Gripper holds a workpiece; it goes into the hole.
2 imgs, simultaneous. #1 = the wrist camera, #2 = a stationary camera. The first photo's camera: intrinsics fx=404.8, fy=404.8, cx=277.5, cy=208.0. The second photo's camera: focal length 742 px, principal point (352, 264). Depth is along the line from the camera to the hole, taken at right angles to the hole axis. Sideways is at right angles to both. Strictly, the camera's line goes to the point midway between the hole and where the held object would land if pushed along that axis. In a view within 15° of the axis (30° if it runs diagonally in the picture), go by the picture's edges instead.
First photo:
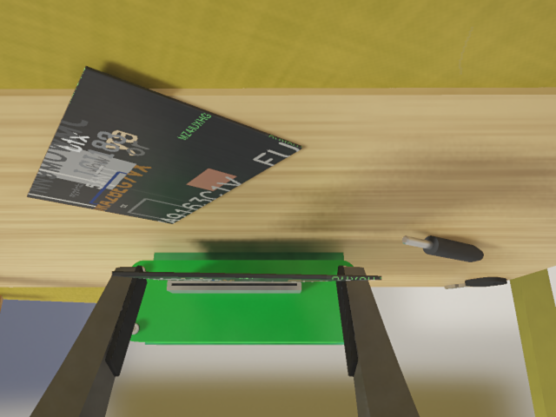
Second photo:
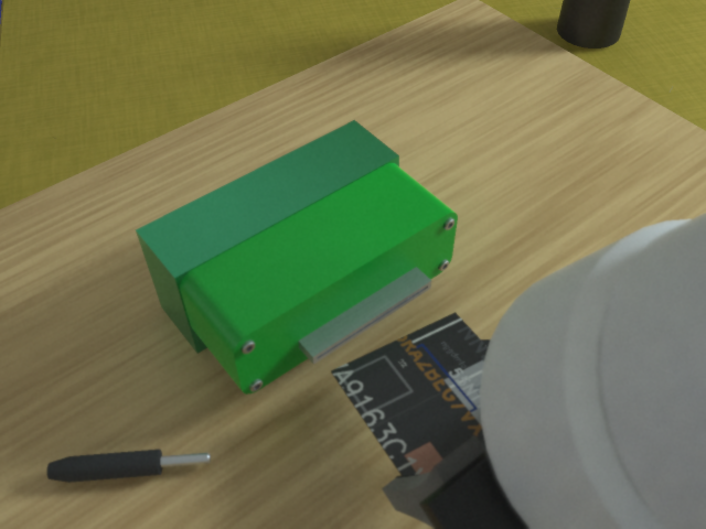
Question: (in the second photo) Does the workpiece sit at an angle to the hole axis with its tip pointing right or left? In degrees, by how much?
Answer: Right, 5 deg

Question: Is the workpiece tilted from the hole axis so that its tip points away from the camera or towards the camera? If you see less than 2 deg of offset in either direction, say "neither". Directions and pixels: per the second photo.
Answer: Away

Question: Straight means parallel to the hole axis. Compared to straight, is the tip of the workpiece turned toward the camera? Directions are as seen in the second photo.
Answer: No

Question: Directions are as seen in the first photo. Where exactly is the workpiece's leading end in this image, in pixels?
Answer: (231, 280)

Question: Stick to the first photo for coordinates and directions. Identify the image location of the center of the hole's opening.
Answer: (234, 284)

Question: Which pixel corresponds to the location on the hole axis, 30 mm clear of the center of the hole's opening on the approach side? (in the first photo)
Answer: (225, 271)

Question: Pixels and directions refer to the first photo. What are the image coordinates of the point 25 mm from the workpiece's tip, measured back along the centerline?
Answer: (235, 279)

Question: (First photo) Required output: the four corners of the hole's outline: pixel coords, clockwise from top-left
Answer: (174, 283), (294, 283), (294, 285), (173, 285)

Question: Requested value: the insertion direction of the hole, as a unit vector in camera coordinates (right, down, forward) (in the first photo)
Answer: [0.00, 0.33, 0.94]

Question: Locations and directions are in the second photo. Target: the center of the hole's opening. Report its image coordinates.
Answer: (374, 321)

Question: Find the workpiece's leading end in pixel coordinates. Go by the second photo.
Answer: (394, 341)

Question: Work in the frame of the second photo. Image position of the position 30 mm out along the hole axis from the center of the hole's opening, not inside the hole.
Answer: (427, 373)

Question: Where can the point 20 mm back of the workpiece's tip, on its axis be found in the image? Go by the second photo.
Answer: (423, 376)

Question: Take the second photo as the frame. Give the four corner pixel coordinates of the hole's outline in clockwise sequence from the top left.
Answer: (319, 355), (425, 287), (425, 289), (319, 357)

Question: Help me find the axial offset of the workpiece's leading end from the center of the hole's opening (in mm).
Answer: 11.8 mm

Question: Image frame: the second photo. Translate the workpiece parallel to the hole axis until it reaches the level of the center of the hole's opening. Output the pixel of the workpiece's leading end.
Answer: (374, 321)

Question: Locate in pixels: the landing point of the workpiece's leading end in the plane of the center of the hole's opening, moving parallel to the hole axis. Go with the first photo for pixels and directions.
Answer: (234, 284)

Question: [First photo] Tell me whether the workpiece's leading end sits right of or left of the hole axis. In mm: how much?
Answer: 0.0 mm
